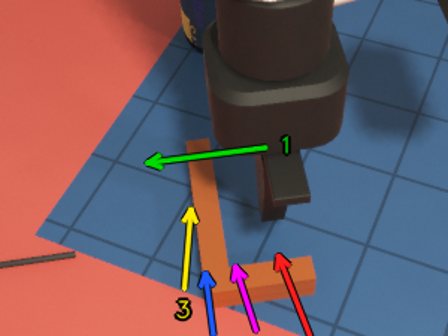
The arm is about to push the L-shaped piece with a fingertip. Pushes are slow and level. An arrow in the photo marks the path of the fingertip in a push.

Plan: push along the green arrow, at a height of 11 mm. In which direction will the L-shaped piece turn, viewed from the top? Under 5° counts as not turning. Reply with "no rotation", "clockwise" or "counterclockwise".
counterclockwise
